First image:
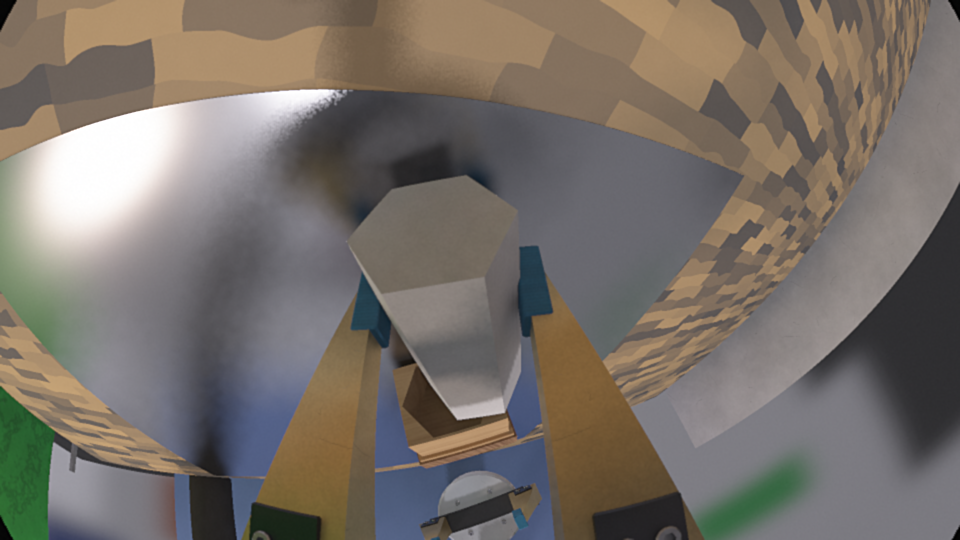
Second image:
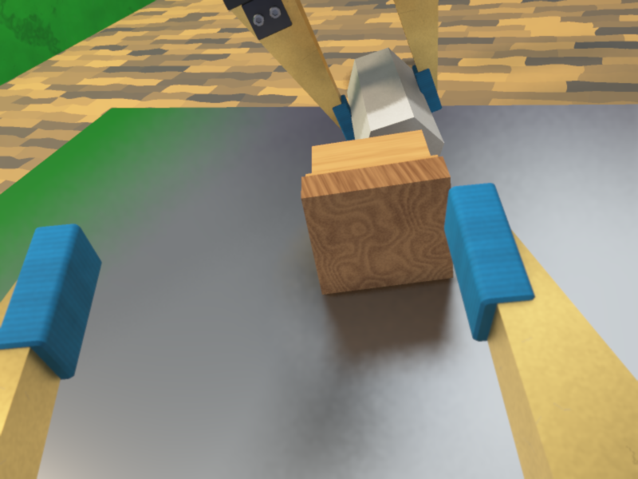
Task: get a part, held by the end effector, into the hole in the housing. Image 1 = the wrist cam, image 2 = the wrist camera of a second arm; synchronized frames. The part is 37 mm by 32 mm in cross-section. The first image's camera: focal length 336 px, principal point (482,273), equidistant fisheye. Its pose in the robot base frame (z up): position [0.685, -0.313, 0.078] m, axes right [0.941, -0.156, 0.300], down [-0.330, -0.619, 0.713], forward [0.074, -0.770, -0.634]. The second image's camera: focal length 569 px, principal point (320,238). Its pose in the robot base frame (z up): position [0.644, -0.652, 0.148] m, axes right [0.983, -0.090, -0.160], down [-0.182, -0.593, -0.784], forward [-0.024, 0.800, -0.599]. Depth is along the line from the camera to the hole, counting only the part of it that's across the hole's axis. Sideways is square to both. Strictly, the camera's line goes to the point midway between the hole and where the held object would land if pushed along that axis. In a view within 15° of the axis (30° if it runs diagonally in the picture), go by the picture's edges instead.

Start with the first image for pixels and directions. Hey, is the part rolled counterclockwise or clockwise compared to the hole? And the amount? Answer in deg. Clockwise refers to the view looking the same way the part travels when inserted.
10 degrees clockwise
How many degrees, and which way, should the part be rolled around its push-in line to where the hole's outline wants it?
10° counterclockwise.
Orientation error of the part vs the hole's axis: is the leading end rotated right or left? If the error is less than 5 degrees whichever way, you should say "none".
none
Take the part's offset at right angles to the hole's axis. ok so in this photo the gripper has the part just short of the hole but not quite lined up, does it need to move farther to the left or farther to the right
farther to the left
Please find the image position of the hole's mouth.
(446,393)
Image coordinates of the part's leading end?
(475,379)
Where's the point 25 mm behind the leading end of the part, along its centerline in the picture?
(467,352)
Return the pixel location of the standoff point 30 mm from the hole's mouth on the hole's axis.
(431,366)
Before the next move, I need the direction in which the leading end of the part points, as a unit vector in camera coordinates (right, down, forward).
[0.10, 0.64, 0.77]
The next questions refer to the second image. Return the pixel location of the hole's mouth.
(371,179)
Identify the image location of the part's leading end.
(401,156)
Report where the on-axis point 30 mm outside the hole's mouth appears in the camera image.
(365,144)
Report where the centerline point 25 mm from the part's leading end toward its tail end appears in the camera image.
(393,129)
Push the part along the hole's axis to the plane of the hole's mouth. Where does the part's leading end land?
(405,169)
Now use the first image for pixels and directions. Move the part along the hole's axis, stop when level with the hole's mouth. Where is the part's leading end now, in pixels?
(478,388)
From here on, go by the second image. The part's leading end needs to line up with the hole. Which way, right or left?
Left
